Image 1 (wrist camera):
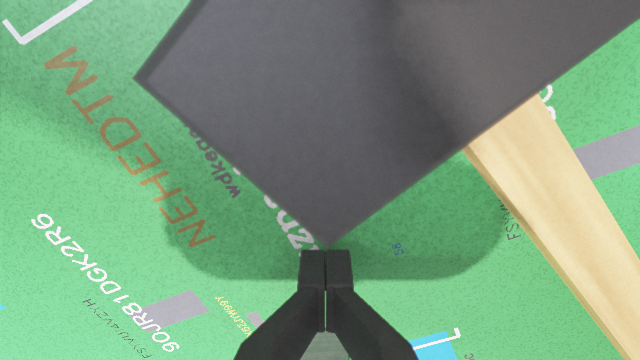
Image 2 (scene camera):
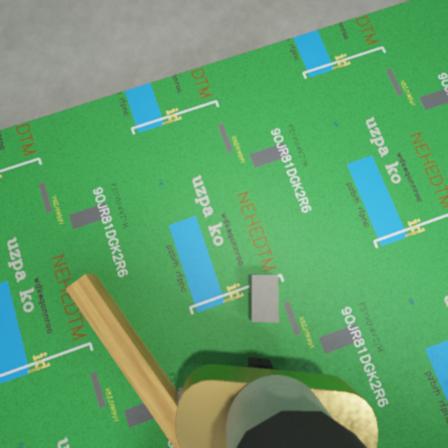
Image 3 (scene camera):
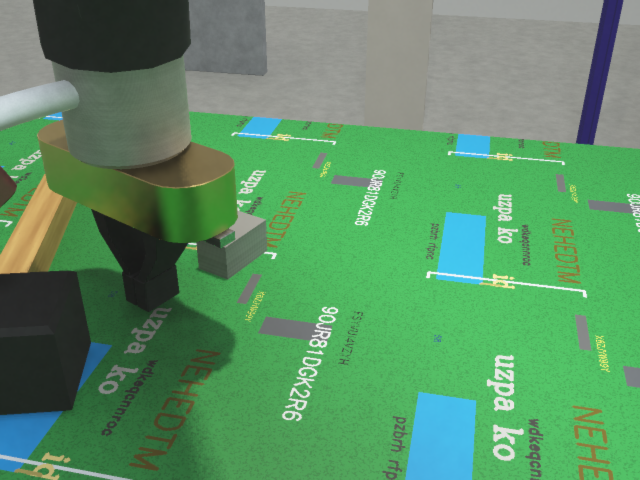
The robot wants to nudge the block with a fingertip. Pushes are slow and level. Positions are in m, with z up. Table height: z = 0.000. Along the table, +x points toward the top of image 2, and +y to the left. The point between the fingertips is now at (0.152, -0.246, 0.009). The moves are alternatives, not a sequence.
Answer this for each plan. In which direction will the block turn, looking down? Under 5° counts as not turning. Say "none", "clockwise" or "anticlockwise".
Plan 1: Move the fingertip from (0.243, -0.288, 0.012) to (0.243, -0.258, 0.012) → anticlockwise
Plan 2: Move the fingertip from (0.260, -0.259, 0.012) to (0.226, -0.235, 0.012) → anticlockwise
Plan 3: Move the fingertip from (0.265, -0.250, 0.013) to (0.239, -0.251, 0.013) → none
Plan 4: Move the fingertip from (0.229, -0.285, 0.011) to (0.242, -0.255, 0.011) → anticlockwise
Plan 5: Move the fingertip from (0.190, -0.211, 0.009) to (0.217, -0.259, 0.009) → anticlockwise
